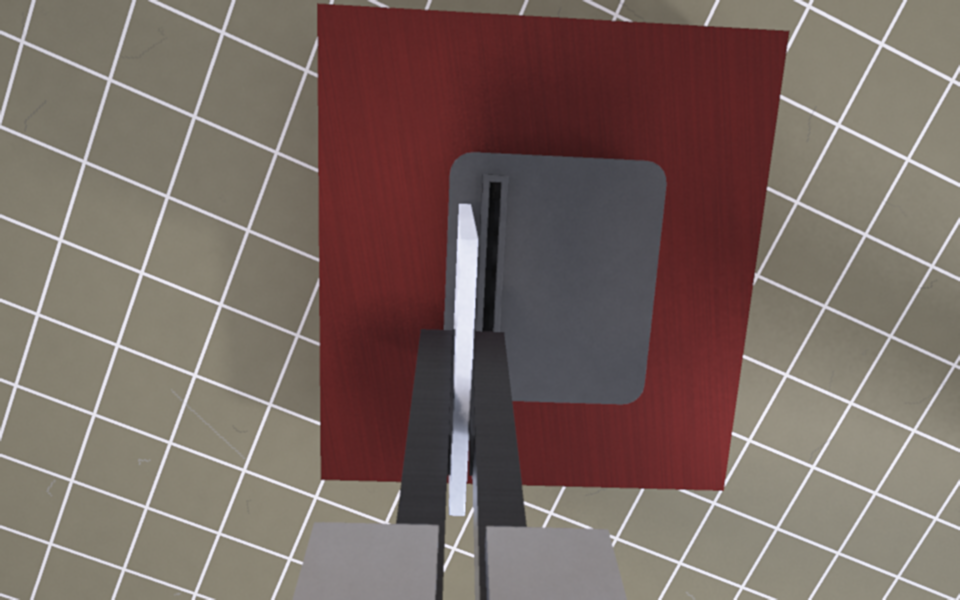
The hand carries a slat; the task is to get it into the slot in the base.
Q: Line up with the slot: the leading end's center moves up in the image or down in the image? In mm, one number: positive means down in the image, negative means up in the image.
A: -5.9
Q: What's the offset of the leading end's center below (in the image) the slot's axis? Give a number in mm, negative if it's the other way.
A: 5.9
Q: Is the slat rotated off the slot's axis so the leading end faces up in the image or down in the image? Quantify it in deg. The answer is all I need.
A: 3 degrees up
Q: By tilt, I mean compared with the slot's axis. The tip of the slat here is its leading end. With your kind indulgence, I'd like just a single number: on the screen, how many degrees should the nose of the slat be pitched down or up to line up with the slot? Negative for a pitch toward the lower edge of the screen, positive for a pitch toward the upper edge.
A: -3°
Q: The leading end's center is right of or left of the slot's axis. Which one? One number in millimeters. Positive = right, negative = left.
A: -9.4
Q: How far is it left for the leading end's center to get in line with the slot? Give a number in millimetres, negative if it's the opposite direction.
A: -9.4
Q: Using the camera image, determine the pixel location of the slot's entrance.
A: (490, 279)
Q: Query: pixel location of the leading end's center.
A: (460, 302)
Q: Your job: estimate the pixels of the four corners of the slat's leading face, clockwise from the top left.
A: (459, 203), (470, 204), (462, 393), (451, 393)
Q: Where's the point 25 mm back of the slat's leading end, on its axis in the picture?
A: (461, 327)
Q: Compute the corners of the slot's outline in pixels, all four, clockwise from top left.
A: (489, 181), (501, 182), (491, 370), (480, 370)
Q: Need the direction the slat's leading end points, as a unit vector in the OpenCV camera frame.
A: [-0.03, -0.25, 0.97]
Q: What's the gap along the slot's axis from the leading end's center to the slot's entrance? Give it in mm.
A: Hard to tell when looking along the axis: about 0 to 10 mm. A look from the side would help.
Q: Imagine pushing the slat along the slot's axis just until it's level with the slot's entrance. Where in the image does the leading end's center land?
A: (460, 297)
